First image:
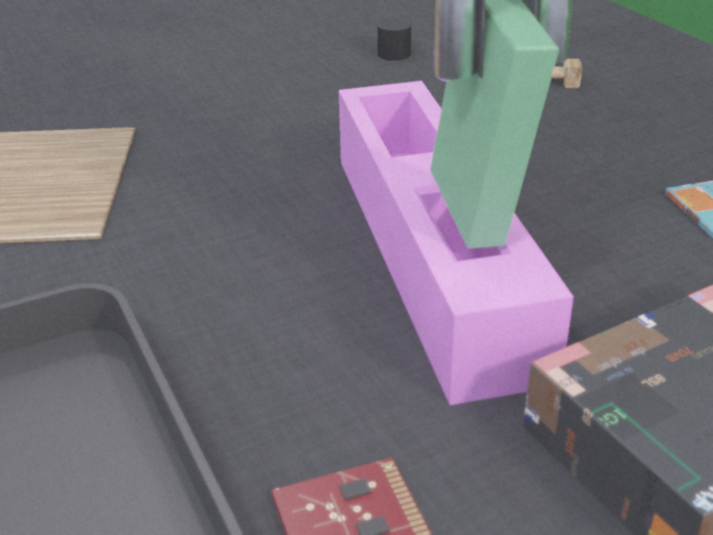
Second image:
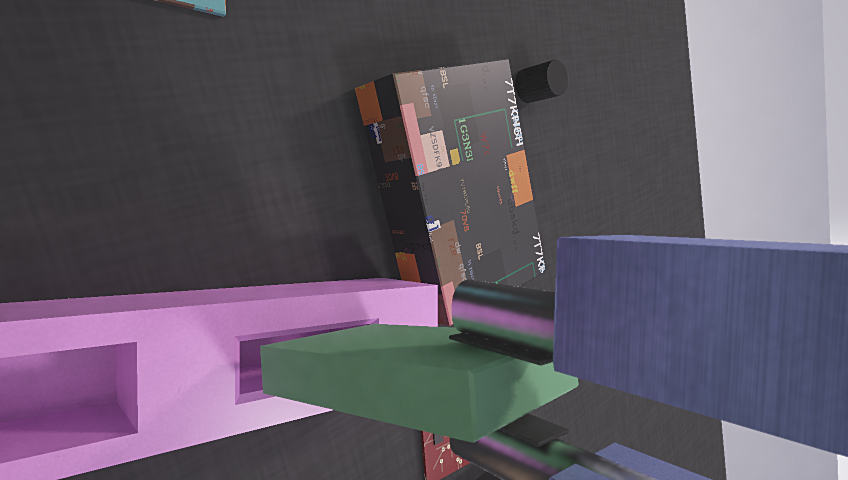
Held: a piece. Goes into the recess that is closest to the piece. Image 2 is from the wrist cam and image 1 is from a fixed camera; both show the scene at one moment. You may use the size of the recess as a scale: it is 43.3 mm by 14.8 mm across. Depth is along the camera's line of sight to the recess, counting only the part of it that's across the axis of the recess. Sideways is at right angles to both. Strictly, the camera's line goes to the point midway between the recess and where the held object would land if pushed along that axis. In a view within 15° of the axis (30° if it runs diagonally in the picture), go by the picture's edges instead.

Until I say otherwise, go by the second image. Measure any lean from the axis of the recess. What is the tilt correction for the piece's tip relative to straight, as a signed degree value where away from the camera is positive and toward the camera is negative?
+5°

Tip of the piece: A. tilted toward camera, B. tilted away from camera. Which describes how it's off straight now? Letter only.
A

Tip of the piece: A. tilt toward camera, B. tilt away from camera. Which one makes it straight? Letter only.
B

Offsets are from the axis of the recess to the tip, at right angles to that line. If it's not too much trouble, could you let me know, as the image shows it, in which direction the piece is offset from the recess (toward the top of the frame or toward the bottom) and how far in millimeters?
Toward the top of the frame, 1.7 mm

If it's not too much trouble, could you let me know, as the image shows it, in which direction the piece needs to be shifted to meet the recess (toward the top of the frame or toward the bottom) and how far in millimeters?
Toward the bottom of the frame, 1.7 mm

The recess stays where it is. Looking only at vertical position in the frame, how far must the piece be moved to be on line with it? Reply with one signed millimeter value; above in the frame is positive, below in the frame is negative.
-1.7 mm

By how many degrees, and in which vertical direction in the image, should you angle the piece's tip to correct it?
9° up

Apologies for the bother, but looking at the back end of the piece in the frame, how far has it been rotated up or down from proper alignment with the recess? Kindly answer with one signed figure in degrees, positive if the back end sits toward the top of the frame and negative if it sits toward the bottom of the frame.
+9°

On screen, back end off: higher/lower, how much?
Higher, 9°
